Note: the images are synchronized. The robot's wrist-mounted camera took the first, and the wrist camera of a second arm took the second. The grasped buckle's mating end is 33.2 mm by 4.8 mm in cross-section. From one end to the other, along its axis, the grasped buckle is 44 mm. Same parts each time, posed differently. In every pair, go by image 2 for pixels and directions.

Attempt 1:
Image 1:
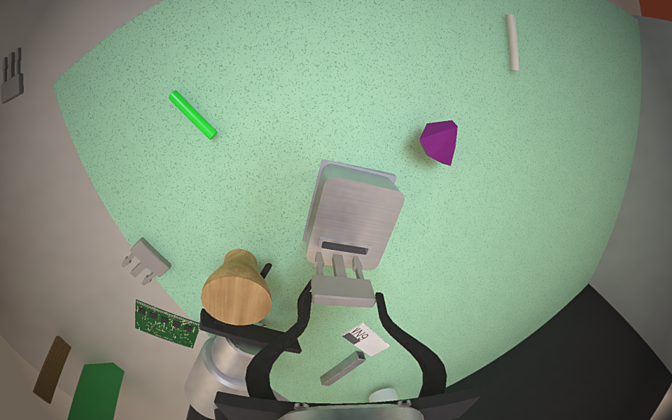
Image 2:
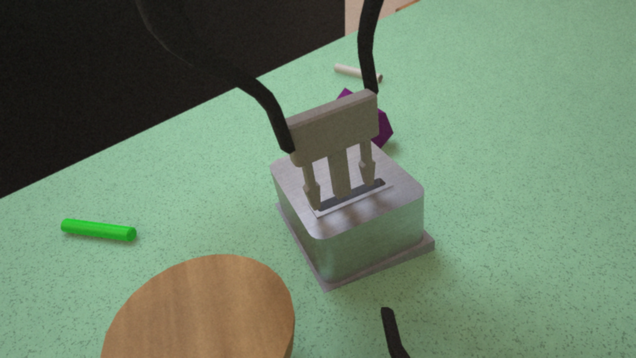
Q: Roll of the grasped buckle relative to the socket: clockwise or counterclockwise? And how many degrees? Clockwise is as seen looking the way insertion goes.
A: 2° counterclockwise
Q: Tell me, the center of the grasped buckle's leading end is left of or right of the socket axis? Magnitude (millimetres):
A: 4 mm left
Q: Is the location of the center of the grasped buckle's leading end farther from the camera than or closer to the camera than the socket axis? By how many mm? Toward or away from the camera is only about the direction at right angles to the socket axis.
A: 6 mm closer
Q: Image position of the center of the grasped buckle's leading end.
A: [342, 194]
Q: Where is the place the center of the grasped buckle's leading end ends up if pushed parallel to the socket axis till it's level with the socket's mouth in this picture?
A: [343, 204]
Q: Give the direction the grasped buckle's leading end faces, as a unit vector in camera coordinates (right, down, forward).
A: [0.15, 0.77, 0.63]
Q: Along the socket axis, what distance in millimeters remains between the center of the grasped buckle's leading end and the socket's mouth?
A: 6 mm

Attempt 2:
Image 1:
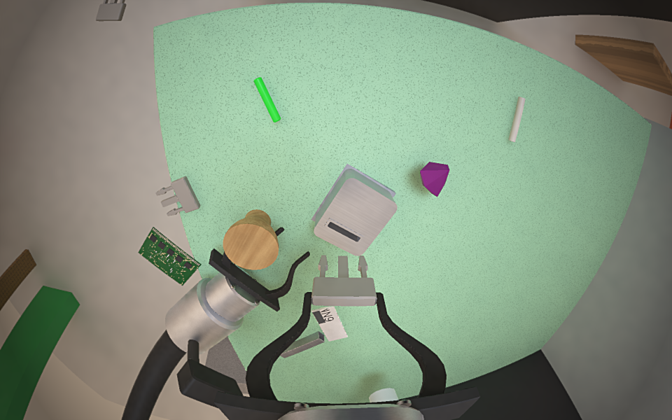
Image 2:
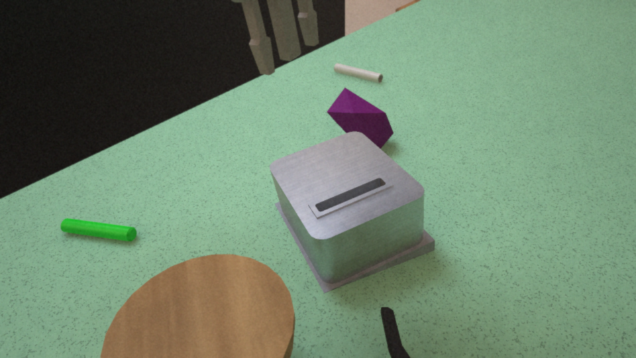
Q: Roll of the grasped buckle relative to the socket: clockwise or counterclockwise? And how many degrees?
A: 30° counterclockwise
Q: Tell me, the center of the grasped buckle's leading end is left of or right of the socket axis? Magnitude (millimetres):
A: 15 mm left
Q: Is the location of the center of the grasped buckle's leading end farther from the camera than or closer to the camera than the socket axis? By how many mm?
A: 7 mm farther
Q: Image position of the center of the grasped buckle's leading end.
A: [291, 57]
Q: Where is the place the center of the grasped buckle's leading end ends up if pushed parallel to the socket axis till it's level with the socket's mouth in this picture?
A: [318, 189]
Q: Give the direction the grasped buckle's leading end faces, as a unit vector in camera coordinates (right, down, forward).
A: [0.16, 0.77, 0.62]
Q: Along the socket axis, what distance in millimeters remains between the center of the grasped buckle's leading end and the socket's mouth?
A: 65 mm

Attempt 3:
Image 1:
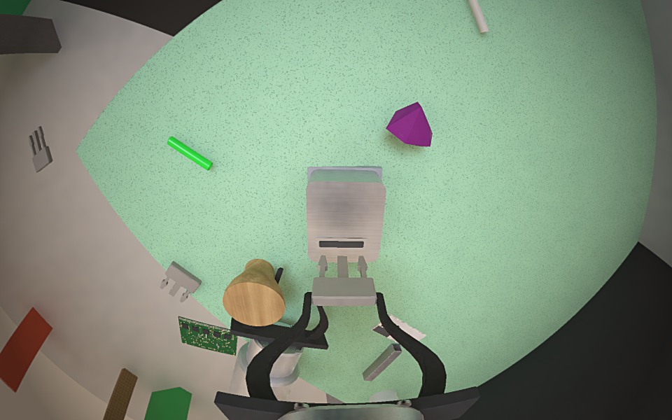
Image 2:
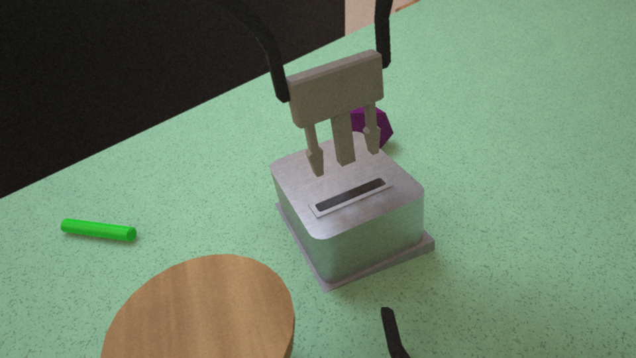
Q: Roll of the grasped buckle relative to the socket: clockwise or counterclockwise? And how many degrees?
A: 0°
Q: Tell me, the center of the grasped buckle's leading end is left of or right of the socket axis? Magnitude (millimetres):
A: 0 mm
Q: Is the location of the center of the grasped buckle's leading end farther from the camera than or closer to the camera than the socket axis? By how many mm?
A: 0 mm
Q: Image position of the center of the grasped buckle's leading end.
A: [346, 162]
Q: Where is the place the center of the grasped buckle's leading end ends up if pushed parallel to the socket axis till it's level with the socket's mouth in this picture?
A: [350, 194]
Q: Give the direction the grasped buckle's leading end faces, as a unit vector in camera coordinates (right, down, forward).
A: [0.16, 0.78, 0.61]
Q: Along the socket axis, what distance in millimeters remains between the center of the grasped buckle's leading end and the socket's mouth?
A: 18 mm

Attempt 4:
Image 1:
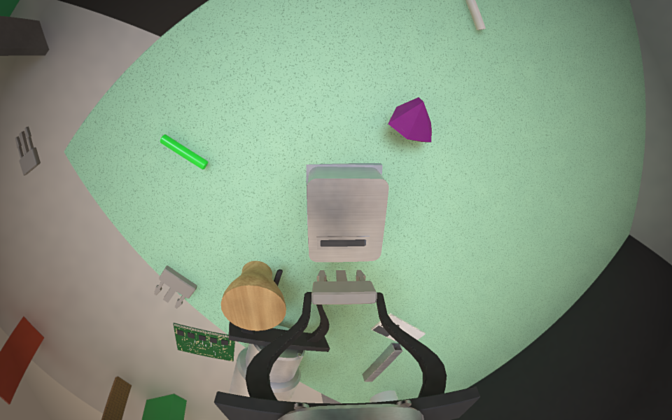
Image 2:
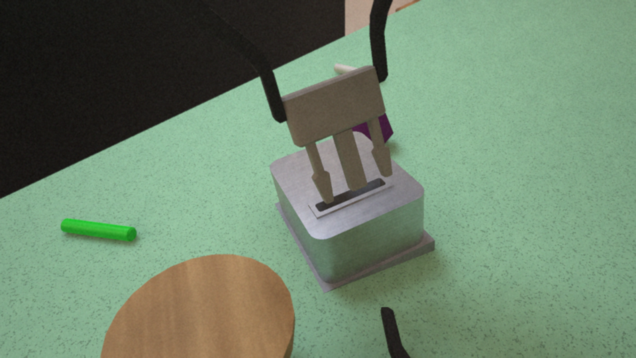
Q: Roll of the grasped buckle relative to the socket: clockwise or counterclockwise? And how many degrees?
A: 0°
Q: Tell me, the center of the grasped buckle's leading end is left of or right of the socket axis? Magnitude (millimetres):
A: 4 mm right
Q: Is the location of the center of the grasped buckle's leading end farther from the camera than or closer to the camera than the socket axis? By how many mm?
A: 15 mm closer
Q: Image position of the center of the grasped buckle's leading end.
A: [358, 187]
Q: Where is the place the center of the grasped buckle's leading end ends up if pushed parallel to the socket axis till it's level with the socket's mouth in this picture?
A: [361, 216]
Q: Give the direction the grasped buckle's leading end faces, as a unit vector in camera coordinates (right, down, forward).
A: [0.30, 0.89, 0.34]
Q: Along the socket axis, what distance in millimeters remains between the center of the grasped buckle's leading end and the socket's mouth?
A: 16 mm
